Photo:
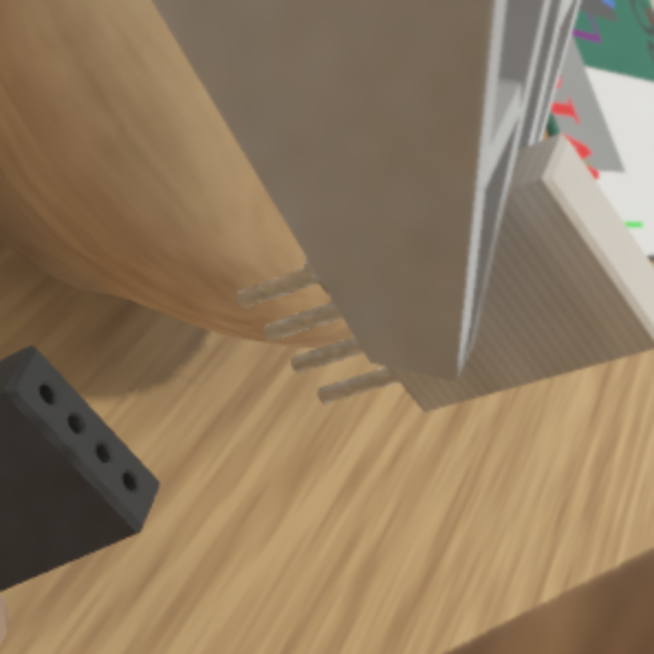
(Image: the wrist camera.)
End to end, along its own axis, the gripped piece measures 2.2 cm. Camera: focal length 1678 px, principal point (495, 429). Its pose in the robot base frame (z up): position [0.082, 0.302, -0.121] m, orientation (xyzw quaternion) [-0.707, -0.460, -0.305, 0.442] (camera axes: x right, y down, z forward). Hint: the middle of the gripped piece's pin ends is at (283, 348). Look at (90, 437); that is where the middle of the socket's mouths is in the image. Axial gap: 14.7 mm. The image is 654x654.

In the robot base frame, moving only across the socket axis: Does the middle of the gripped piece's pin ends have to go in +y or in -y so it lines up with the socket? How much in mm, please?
+y, 0.1 mm
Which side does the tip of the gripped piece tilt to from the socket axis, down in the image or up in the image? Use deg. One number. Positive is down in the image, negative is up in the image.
-5
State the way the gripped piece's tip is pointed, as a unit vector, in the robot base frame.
[-0.11, 0.18, -0.98]
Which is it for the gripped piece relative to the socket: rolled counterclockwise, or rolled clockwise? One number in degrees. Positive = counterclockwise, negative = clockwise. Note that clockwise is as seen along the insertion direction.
2
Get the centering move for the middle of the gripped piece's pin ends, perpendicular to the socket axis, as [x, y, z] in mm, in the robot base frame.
[0.0, 0.1, 0.0]
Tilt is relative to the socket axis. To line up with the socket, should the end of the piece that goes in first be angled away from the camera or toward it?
toward
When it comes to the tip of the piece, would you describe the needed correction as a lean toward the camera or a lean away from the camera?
Toward
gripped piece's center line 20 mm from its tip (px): (577, 253)
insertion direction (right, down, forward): [-0.84, 0.34, 0.42]
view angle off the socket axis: 53 degrees
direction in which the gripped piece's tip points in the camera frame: [-0.80, 0.21, 0.57]
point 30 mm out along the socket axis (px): (513, 241)
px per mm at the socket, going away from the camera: 10.4
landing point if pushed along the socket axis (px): (90, 438)
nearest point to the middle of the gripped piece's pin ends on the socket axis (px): (283, 348)
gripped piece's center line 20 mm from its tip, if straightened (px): (591, 205)
